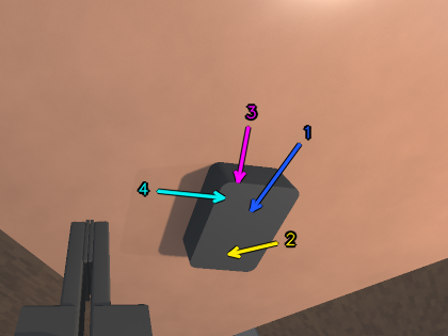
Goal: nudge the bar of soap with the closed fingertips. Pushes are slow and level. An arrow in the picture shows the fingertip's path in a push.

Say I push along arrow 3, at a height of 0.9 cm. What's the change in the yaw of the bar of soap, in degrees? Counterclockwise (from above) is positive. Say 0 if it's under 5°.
0

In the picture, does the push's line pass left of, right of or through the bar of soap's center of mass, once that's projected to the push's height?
Through it

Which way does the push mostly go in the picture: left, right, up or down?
down
